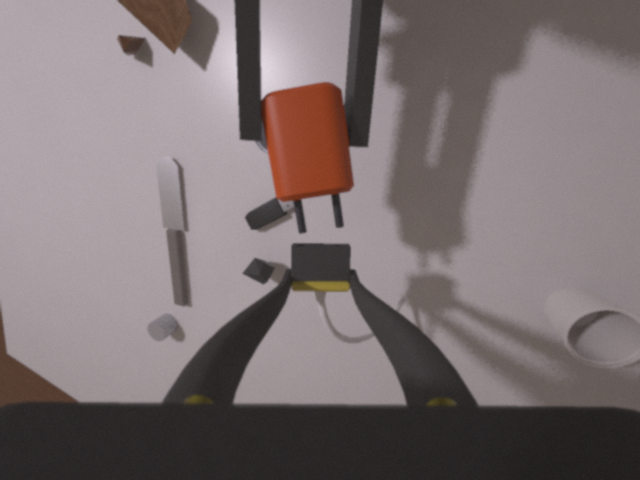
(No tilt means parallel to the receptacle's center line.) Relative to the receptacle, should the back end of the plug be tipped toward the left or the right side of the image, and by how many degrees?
Toward the right side, 9 degrees
